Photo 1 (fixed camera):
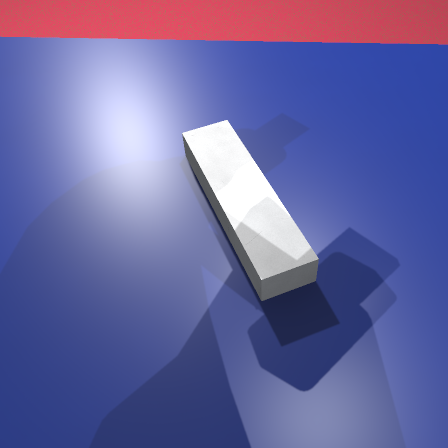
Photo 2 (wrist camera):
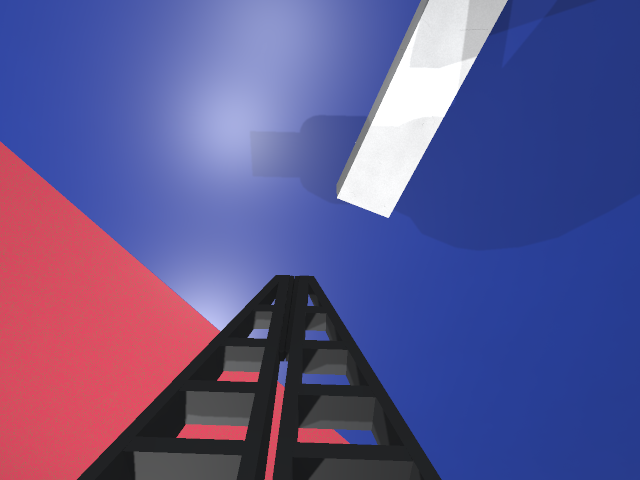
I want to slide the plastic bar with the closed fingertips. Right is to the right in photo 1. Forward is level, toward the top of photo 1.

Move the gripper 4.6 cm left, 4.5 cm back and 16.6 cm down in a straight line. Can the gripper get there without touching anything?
No.
